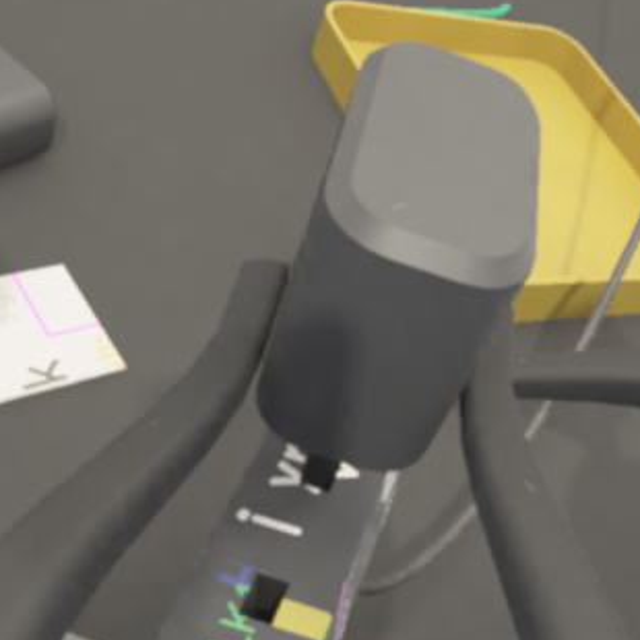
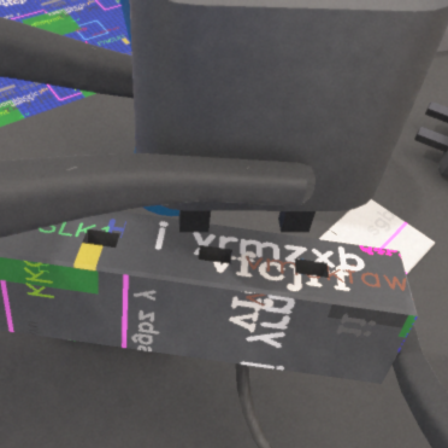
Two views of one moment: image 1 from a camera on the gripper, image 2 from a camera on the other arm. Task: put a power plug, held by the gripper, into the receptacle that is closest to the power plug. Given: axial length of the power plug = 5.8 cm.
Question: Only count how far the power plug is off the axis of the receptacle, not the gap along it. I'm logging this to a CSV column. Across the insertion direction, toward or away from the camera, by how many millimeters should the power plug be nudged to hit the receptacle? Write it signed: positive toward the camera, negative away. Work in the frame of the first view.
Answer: -5.3
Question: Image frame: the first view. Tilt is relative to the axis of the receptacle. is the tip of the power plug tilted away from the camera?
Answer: yes
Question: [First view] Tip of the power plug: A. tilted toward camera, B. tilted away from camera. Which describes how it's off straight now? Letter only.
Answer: B
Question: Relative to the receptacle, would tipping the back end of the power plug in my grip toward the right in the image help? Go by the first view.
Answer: No
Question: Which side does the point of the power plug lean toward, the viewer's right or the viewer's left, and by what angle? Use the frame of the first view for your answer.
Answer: The viewer's left, 11°
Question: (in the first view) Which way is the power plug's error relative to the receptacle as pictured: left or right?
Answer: Left
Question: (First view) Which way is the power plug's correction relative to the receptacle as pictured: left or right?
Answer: Right
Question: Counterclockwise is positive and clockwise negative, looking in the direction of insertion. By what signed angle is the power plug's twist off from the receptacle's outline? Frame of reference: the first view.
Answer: +9°
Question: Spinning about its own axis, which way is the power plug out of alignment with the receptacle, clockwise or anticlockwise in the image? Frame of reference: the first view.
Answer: It's out anticlockwise.
